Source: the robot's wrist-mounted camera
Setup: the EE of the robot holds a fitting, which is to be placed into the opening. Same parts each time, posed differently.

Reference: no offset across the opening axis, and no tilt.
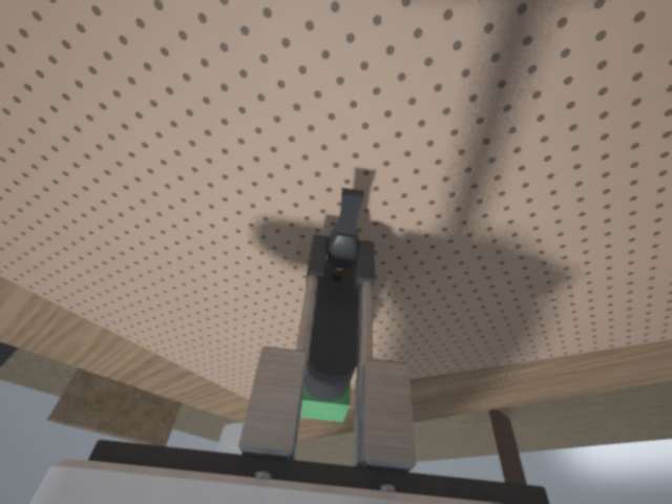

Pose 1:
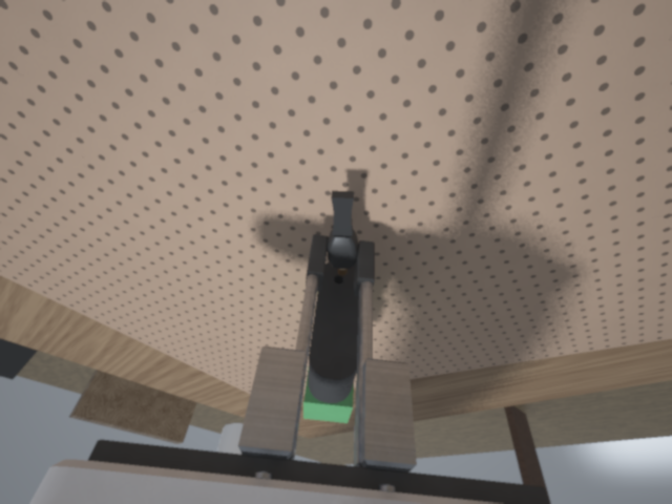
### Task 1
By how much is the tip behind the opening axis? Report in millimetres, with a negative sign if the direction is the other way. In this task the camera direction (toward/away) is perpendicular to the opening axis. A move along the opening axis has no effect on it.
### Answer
2
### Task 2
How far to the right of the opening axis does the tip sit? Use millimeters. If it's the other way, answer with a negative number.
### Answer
1
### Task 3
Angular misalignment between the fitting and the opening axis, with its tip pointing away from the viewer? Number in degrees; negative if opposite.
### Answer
2.1
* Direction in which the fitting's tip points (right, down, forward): [0.01, 0.64, 0.77]

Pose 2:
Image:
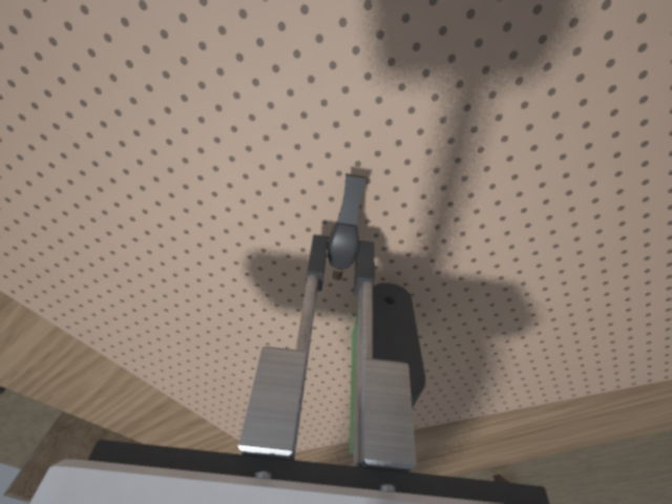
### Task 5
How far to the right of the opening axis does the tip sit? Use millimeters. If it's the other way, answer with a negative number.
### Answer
-29
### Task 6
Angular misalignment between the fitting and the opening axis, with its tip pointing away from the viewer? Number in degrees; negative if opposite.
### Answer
-11.0
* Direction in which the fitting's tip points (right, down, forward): [-0.16, 0.88, 0.45]

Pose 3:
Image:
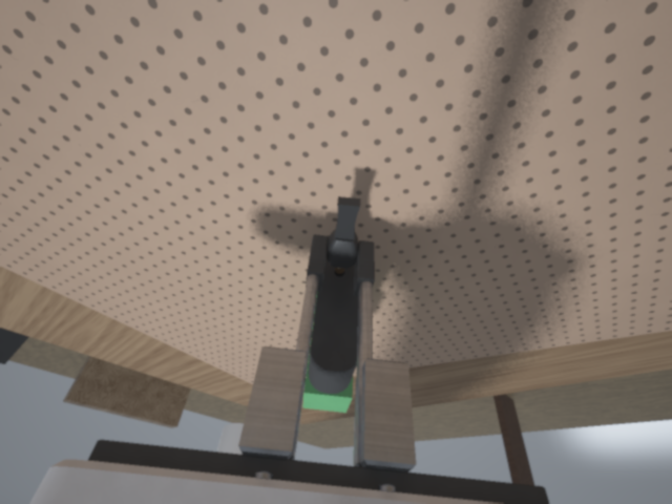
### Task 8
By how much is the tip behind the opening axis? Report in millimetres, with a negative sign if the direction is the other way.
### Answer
0
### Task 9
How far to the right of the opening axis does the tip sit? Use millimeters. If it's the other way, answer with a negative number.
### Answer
0
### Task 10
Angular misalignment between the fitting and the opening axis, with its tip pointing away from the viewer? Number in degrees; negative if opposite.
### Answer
5.3
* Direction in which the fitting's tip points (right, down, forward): [-0.06, 0.56, 0.83]

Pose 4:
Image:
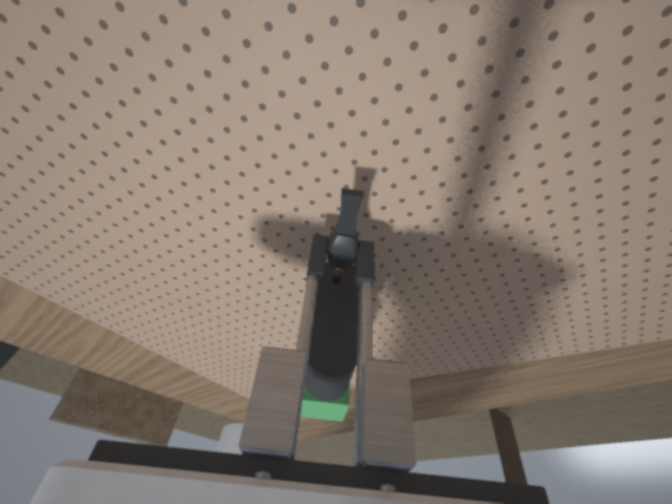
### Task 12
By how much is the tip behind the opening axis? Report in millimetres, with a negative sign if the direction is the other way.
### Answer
-1
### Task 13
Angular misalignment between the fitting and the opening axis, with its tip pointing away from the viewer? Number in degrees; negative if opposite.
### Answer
0.2
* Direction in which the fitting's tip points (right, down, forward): [-0.10, 0.66, 0.74]

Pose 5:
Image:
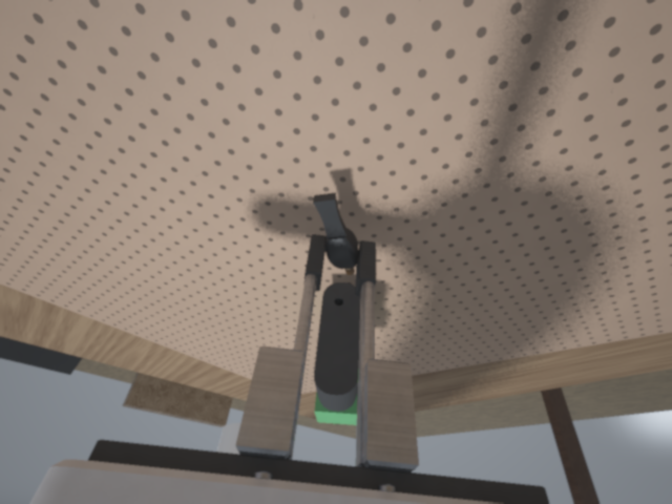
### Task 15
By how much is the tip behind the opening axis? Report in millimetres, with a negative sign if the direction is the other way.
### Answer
1
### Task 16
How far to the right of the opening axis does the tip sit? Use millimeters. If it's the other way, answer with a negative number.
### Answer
7
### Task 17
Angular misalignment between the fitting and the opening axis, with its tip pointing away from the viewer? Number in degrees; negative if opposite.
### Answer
-0.8
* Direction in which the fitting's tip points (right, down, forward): [0.24, 0.62, 0.75]

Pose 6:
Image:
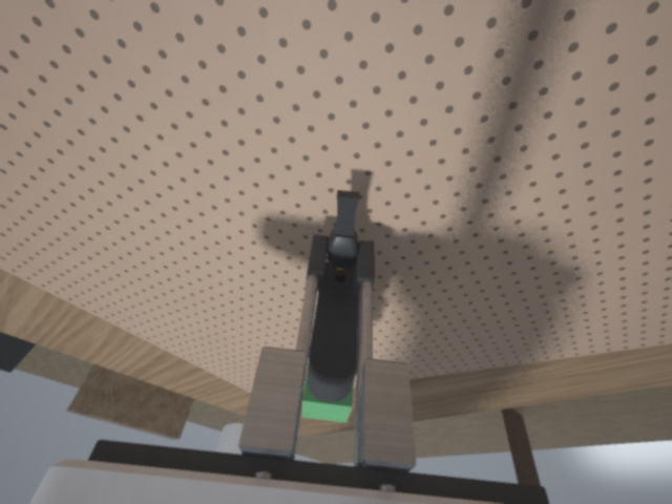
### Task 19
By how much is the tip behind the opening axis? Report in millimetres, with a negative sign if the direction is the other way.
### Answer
2
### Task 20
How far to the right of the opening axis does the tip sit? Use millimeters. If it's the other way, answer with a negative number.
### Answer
0
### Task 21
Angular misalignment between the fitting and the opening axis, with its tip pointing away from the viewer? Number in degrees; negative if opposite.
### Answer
1.4
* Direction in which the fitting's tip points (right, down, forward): [-0.05, 0.64, 0.76]

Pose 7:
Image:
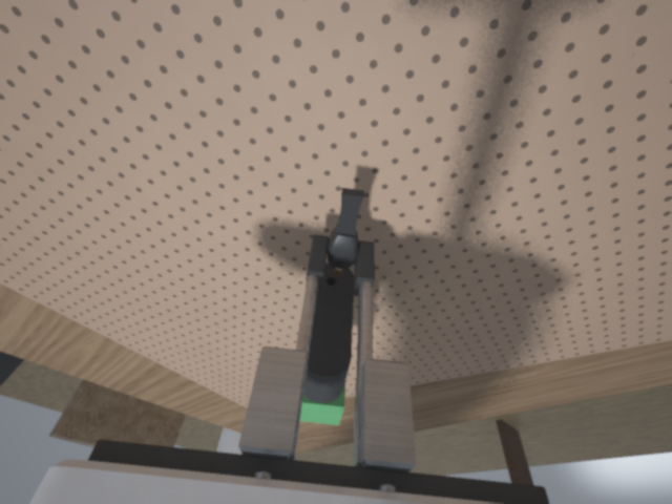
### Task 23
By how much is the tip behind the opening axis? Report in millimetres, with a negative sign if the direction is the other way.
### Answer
-1
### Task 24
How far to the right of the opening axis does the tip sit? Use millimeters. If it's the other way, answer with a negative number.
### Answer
3
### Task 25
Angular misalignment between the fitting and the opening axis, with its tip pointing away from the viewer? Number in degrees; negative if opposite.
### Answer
1.9
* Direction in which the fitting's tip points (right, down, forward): [-0.11, 0.67, 0.74]
